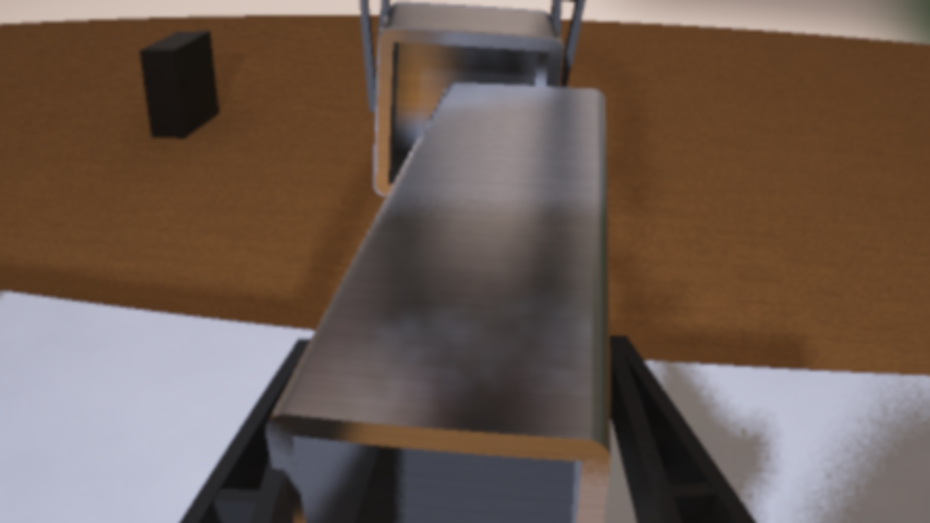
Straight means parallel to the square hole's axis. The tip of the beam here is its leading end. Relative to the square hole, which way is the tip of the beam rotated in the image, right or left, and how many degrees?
Right, 8 degrees
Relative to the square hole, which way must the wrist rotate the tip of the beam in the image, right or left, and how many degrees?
Left, 8 degrees
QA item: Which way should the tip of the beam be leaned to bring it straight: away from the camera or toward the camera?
The tip should be leaned 3° toward the camera.
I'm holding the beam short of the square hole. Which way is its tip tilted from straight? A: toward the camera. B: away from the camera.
B
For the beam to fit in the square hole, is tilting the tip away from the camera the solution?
No
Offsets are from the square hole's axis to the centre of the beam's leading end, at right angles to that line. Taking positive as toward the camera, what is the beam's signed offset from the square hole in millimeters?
-4.0 mm
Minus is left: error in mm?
10.4 mm
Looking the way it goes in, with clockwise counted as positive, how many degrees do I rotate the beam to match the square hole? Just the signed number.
+4
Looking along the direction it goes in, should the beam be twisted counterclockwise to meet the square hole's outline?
No.
